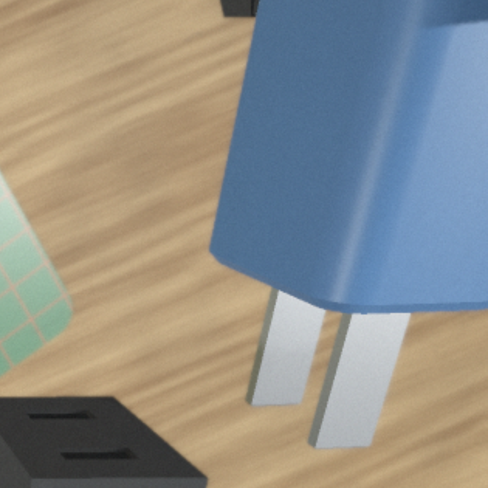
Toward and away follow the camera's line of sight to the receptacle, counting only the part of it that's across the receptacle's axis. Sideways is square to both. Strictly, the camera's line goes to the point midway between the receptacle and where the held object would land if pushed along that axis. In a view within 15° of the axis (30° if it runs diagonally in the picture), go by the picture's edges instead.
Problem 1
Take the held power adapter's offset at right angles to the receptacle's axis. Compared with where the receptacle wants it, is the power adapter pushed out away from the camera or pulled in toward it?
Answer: Pushed out
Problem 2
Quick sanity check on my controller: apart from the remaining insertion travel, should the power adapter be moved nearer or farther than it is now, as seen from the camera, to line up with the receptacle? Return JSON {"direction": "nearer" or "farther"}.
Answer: {"direction": "nearer"}
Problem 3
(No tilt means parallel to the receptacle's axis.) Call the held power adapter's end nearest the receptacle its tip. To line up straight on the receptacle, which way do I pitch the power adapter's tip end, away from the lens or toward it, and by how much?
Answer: Toward the lens, 3°
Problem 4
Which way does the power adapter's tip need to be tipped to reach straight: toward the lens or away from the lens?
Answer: Toward the lens, by 3°.
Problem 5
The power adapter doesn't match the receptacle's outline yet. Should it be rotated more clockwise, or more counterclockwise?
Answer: It should be rotated more clockwise.
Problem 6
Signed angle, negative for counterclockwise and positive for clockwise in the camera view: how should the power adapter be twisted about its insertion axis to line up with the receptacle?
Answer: 3°
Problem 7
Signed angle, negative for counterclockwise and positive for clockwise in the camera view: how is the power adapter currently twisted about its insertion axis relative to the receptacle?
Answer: -3°
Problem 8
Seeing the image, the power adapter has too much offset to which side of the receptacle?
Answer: The right
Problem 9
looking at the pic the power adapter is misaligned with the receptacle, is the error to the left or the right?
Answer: to the right
